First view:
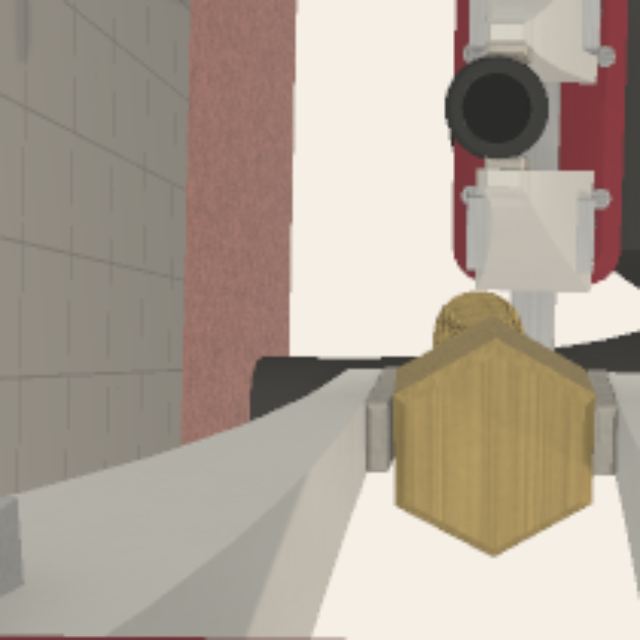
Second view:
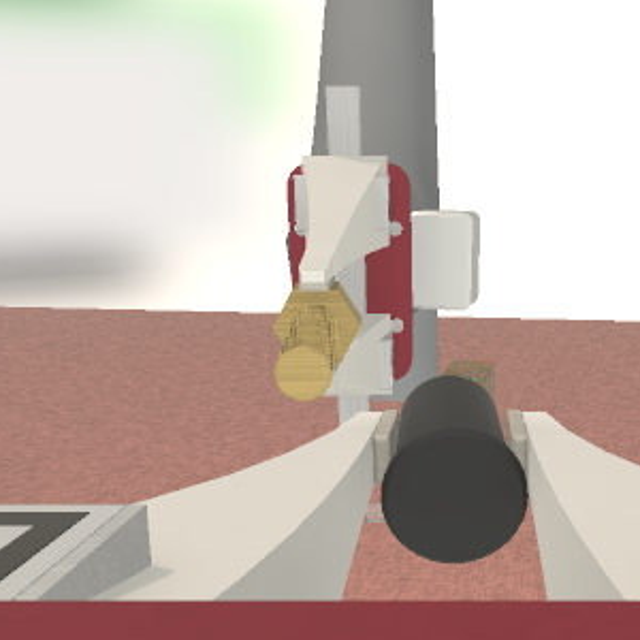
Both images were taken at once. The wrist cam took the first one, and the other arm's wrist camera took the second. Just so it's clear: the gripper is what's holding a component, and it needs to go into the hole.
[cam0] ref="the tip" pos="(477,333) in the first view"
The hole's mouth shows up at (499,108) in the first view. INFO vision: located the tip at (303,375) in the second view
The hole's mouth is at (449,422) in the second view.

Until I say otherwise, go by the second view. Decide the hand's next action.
Tilt the component's rear end 3 degrees right, pivoting on its tip. Shift the component 27 mm right and 10 mm towards the camera. Then slide it straight in.

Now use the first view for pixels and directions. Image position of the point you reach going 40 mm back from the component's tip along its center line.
(491,425)

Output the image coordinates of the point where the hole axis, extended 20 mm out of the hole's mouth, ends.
(501,108)

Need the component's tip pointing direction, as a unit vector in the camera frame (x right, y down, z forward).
[-0.09, -0.25, 0.96]

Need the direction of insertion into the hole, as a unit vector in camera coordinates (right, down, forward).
[-0.06, -0.21, 0.98]

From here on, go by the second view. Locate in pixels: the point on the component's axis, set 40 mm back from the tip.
(317,325)

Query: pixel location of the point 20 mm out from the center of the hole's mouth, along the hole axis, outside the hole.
(446,386)

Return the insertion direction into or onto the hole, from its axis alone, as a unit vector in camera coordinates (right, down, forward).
[0.05, 0.31, -0.95]

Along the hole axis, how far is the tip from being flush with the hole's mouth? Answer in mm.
39 mm

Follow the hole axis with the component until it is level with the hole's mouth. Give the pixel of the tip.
(268,442)

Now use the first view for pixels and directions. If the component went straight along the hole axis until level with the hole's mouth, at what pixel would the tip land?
(478,289)
